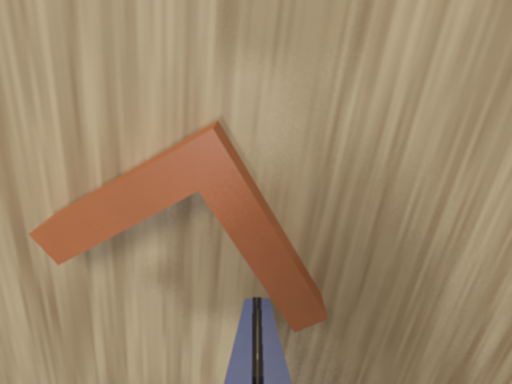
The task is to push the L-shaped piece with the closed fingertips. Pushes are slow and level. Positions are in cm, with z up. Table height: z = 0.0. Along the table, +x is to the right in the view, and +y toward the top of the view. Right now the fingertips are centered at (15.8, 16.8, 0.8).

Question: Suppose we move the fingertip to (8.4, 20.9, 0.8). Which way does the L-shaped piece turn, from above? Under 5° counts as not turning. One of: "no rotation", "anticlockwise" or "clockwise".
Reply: clockwise
